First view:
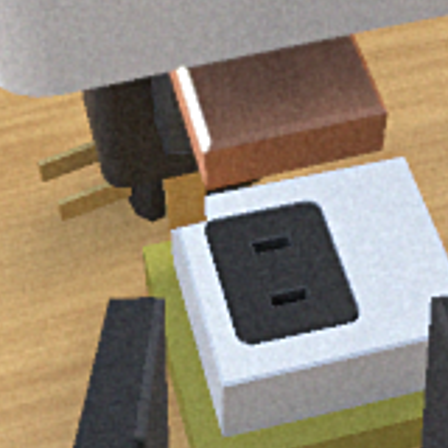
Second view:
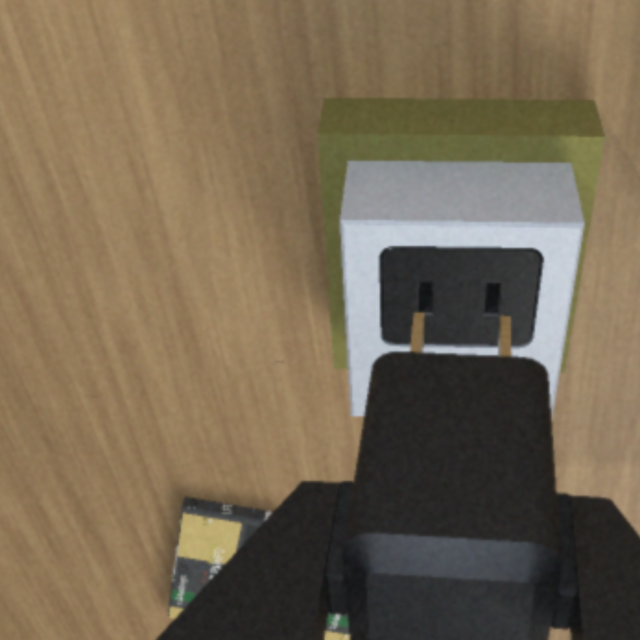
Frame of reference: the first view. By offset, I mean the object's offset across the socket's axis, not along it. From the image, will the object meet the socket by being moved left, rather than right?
No

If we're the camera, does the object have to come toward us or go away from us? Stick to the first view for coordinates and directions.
away from us

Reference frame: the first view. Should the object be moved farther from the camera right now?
Yes

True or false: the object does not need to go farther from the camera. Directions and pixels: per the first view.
False
